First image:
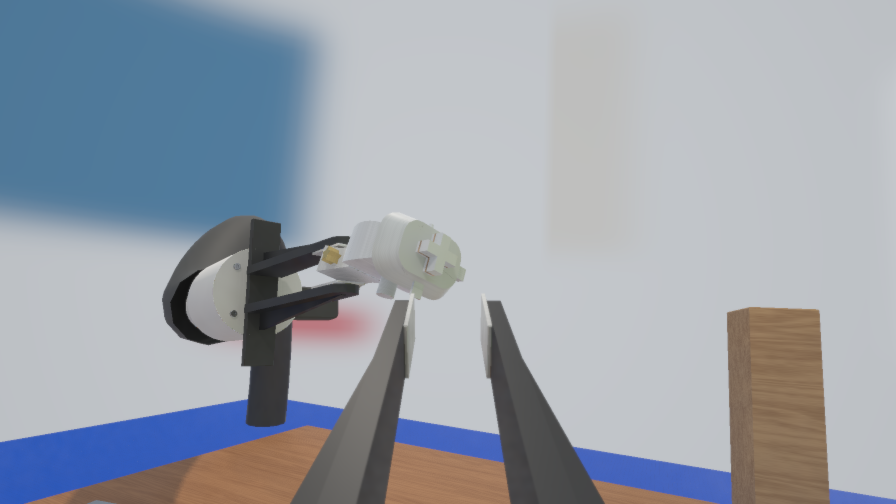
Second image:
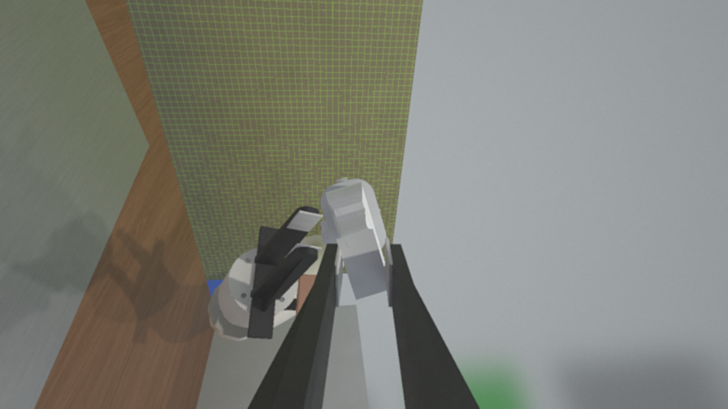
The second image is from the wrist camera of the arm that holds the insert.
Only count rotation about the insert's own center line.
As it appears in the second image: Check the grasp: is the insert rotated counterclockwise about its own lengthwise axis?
yes
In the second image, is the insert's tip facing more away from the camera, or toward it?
away
